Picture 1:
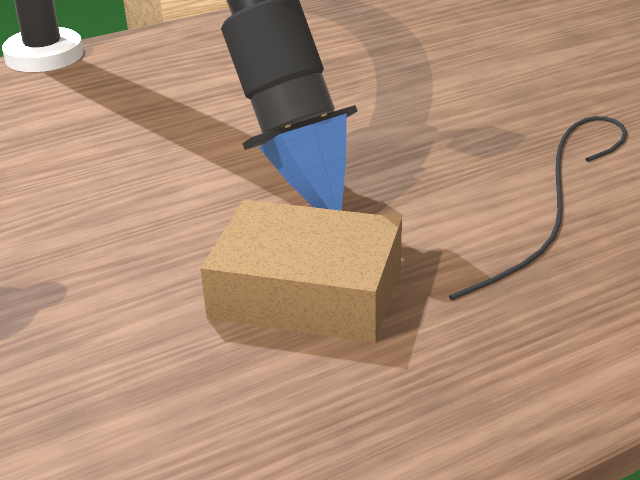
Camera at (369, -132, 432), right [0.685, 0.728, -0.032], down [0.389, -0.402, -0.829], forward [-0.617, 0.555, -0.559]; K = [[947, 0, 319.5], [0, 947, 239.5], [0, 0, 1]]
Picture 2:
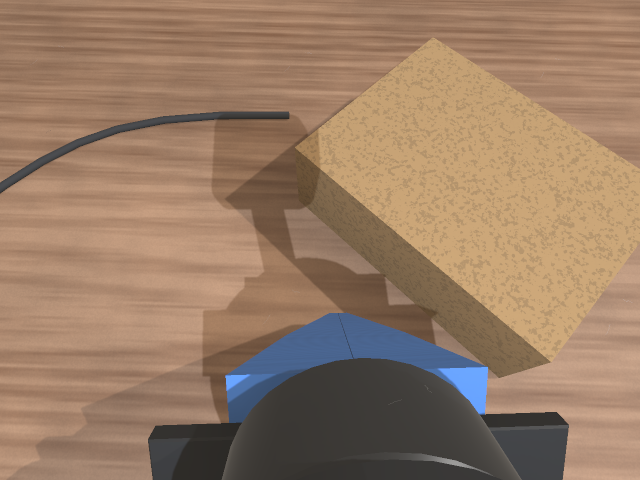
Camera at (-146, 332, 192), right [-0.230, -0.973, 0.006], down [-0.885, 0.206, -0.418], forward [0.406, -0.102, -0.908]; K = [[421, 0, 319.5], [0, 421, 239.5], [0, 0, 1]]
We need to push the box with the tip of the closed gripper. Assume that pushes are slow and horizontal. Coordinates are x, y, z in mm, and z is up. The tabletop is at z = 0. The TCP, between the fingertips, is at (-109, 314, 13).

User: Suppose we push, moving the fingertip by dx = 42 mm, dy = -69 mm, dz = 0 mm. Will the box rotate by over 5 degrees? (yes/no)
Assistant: no

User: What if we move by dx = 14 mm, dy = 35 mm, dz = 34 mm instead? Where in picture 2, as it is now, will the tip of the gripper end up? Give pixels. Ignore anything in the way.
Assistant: (236, 293)
